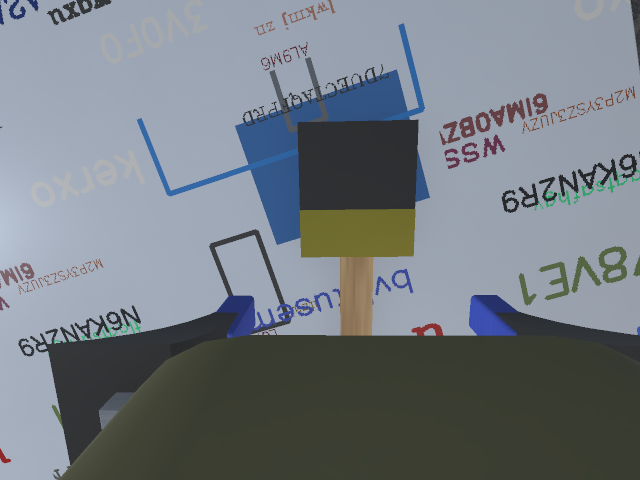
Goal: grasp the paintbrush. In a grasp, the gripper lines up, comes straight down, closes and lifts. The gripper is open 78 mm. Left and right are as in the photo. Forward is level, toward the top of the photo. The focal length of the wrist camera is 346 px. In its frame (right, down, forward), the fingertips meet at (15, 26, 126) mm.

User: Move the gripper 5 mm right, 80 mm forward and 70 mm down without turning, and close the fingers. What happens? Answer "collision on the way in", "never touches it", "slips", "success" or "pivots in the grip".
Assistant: slips

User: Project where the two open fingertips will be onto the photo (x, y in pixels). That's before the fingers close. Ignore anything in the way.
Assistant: (287, 113) and (439, 109)

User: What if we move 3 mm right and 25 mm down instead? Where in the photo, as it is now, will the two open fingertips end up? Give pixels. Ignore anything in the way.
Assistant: (274, 288) and (454, 287)

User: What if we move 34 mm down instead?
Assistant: (271, 281) and (440, 280)

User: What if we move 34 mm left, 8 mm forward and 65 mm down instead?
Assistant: (219, 248) and (360, 247)

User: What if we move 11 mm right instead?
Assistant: (284, 311) and (500, 311)
